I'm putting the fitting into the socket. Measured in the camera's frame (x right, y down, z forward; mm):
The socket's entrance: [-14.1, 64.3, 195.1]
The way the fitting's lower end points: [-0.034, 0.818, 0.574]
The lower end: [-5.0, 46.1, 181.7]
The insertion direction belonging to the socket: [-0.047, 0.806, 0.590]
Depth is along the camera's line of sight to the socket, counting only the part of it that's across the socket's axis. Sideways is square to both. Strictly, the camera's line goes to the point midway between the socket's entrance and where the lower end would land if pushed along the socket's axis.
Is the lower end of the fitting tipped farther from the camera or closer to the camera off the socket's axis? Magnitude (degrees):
1 degree closer
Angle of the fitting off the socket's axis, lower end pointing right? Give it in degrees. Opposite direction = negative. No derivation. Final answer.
1
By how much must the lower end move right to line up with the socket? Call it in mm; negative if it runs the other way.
-8.0
